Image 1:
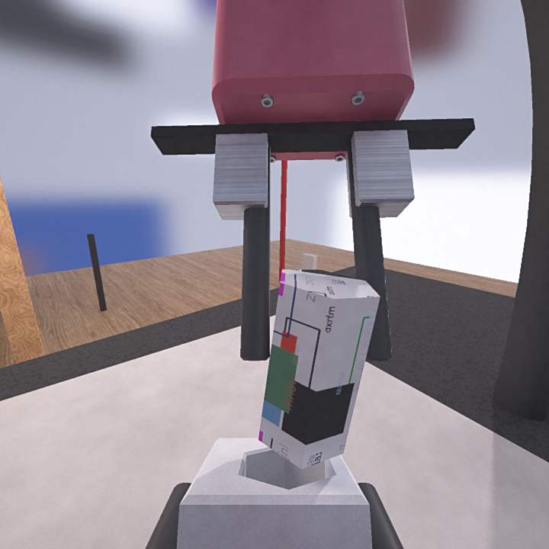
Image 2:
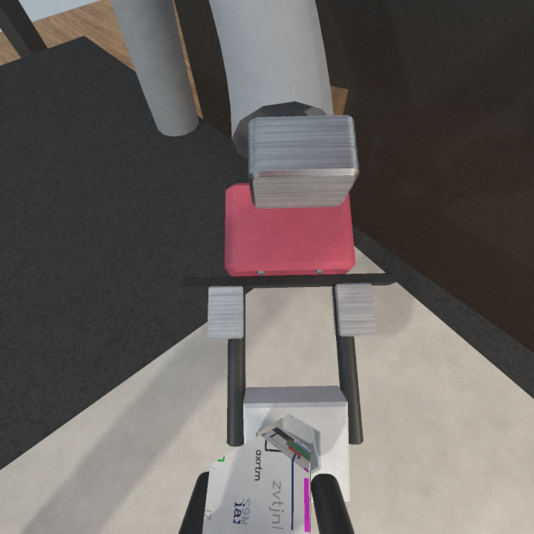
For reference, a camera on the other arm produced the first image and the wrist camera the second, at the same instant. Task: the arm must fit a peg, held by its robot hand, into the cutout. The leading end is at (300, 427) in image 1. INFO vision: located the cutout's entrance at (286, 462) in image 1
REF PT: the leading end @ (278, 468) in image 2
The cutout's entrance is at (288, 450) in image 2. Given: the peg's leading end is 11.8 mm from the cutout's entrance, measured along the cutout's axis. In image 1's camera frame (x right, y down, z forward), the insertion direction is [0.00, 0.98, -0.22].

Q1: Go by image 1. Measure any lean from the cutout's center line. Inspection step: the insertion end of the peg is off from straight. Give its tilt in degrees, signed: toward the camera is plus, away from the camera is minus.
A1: -27°
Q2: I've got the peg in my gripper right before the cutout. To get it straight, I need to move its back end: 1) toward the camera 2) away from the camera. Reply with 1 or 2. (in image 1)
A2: 2
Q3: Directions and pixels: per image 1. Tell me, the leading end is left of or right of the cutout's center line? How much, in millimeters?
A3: 5.5 mm right
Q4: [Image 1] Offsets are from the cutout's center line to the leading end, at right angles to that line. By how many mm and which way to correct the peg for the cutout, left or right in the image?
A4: 5.5 mm left
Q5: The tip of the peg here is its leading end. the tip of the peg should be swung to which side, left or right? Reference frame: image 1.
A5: right
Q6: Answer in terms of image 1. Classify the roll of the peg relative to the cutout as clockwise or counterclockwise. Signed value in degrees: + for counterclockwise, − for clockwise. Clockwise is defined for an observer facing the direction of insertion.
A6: -2
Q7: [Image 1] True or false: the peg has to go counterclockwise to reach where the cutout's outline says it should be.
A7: True.
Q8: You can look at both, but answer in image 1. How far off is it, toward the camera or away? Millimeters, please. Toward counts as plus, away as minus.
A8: -1.3 mm
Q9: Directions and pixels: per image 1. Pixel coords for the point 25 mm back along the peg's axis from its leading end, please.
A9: (310, 371)
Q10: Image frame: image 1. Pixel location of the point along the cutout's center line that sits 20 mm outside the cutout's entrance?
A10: (285, 405)
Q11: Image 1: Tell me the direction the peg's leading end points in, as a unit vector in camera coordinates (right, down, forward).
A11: [-0.13, 0.96, 0.25]
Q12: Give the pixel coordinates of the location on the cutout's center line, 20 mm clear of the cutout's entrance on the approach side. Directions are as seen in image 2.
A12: (291, 479)
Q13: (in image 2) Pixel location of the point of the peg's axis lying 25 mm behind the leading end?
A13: (271, 479)
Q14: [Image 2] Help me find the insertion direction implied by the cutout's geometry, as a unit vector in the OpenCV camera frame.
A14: [0.01, 0.01, 1.00]
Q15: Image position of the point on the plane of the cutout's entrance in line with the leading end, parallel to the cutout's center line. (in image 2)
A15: (277, 452)
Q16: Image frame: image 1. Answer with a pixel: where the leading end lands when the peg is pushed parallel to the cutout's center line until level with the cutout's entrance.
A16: (300, 461)
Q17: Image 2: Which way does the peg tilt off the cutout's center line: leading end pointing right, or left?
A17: Right
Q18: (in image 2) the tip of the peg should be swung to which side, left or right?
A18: left
